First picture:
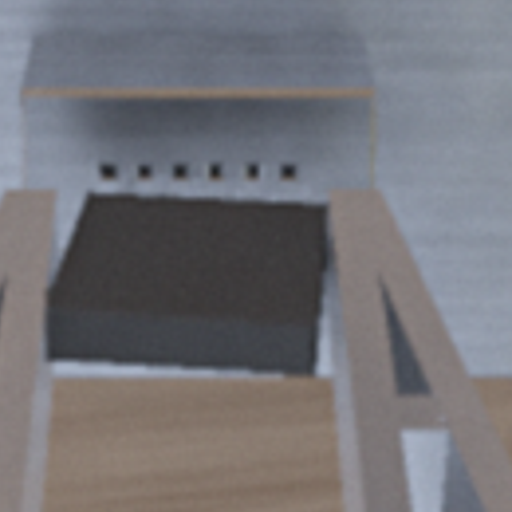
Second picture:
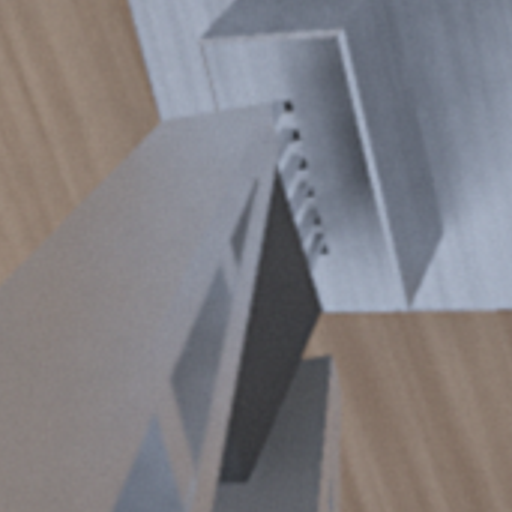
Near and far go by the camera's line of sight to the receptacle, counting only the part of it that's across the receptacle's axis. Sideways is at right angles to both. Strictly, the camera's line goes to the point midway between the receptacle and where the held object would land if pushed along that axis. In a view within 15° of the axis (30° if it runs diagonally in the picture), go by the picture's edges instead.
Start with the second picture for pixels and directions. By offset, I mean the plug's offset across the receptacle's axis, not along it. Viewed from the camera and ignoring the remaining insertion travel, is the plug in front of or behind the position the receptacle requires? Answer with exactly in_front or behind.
in_front
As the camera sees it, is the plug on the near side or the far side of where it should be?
the near side
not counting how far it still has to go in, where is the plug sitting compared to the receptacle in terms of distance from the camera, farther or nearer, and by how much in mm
nearer, 1.2 mm
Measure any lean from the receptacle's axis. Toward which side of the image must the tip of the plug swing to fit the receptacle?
Right
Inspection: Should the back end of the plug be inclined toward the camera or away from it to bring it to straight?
The back end should be inclined 5° toward the camera.
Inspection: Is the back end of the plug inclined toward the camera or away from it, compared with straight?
The back end is inclined 5° away from the camera.
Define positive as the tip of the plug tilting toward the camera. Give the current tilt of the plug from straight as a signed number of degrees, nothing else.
5
